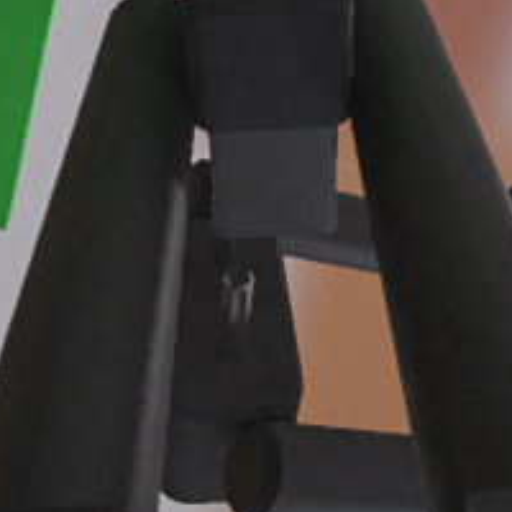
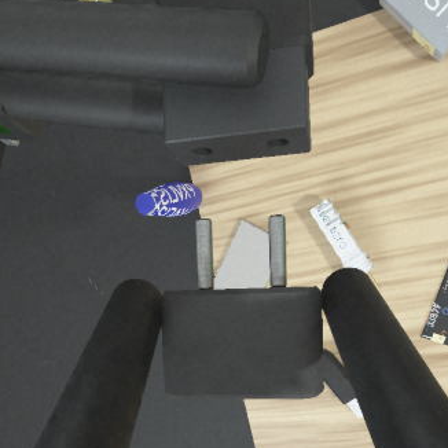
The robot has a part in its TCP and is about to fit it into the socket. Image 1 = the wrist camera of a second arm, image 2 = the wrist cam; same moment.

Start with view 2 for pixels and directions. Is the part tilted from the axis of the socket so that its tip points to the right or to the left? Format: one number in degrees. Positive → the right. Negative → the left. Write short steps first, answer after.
Tip at x=239, y=217
30 mm back along its center line: x=243, y=333
If it were straight, that would be at x=243, y=333
The difference has a component of 0.4 px to the right
At about 3.89 px/mm, that's 0.4 / 3.89 = 0.1 mm
Its rear end leans asin(0.1 / 30) = 0° that way
Answer: 0
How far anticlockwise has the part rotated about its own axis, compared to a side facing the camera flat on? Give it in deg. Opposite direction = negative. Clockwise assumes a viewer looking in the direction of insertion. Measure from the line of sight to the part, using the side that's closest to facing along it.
6
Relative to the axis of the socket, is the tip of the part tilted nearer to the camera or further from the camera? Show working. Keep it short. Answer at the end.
If it were straight, the part would be seen about 74° from end-on
It's seen about 82° from end-on
Its rear end leans 82 - 74 = 8° further from the camera, so its tip points nearer to the camera
Answer: nearer
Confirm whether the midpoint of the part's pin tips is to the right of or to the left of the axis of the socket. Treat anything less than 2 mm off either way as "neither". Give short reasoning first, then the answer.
Tip at x=239, y=217, socket at x=239, y=148
Gap along the axis ≈ 15.5 mm
Pushed straight in, it lands at x=238, y=159
Its miss has a component of 1.3 px to the left
Scale that way ≈ 3.94 px/mm
Offset = 1.3 / 3.94 = 0.3 mm
Answer: neither
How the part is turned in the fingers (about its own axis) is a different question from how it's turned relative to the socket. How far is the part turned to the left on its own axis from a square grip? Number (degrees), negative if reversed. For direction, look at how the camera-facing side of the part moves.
6
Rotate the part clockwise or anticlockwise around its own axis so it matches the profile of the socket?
anticlockwise
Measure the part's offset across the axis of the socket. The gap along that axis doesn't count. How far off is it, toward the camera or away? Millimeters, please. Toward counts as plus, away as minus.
-6.8 mm
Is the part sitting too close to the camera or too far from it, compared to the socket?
Too far
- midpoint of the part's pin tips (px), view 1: x=233, y=228
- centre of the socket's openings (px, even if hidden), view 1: x=273, y=146
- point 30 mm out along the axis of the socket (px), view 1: x=279, y=277
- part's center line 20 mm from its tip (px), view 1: x=223, y=310
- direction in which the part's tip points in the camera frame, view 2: [-0.03, -1.00, -0.06]
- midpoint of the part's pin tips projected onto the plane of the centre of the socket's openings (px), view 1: x=227, y=156
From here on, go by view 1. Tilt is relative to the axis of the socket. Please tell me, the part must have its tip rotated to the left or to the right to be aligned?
To the left.
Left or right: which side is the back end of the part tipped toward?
Left
